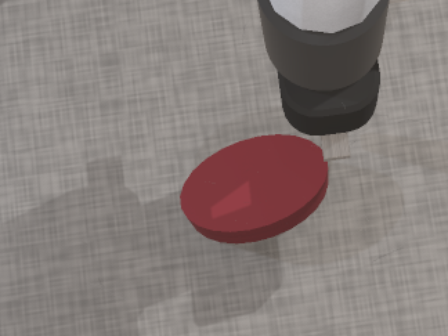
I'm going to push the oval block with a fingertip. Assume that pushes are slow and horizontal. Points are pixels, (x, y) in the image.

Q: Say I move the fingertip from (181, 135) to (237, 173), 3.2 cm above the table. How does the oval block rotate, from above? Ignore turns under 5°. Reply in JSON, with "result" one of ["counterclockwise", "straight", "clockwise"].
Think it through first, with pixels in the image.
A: In the image, it goes mostly right.
The center of mass is at (256, 190). Projected to the push's height, it's at (255, 186).
The push's line passes through the center of mass.
Pushing right, through the center of mass, slides it with almost no turn.
Answer: {"result": "straight"}
